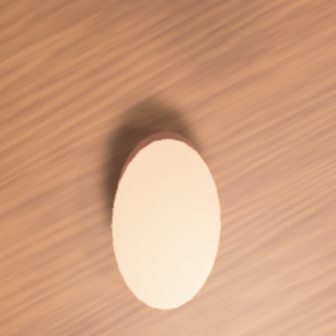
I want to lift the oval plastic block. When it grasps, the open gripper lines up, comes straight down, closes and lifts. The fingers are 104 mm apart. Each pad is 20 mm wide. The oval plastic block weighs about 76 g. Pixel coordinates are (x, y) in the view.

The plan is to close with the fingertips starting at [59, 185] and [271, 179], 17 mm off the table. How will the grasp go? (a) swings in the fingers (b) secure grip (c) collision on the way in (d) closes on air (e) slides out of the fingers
b
